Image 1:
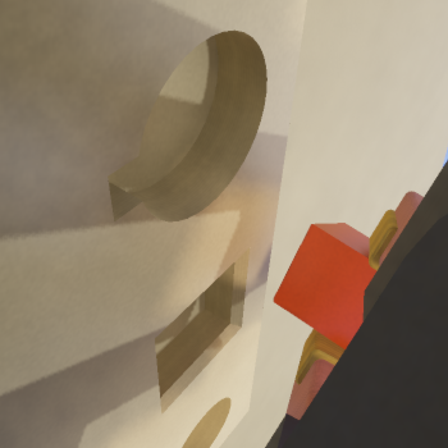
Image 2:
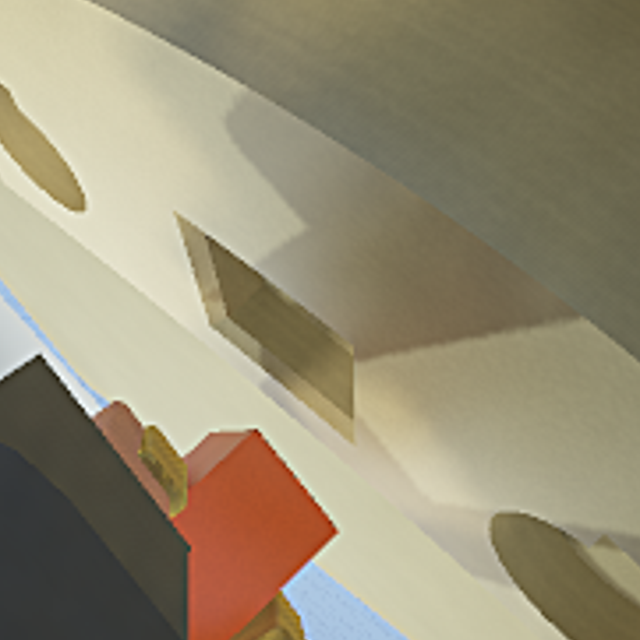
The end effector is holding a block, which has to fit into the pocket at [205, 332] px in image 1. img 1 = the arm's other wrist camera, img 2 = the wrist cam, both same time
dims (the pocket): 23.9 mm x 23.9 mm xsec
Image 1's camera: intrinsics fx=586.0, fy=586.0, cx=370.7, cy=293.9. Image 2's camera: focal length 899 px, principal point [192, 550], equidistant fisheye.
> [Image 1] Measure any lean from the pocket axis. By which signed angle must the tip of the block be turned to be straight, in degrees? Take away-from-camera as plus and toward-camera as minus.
-3°
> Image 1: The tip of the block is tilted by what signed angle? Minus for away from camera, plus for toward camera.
-3°
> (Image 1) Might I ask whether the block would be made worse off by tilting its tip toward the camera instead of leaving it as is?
No
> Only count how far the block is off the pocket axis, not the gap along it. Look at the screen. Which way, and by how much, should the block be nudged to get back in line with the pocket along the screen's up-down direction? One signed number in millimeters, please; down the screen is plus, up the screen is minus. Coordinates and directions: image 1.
+24.6 mm
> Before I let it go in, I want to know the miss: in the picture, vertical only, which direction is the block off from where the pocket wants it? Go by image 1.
Up
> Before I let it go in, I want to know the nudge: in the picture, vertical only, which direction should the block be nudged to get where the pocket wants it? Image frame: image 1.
Down
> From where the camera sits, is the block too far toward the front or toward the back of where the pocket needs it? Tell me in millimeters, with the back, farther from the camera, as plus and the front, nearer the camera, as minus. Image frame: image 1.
+11.0 mm
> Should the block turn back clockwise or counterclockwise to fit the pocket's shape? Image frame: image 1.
counterclockwise
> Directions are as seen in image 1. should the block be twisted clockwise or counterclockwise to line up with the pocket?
counterclockwise
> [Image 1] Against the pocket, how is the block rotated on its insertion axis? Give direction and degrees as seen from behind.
Clockwise 34°
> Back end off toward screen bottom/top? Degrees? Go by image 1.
Toward screen bottom, 3°
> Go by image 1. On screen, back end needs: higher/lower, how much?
Higher, 3°
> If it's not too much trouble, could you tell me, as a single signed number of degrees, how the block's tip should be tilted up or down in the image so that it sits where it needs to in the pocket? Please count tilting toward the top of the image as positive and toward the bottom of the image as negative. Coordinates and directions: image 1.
-3°
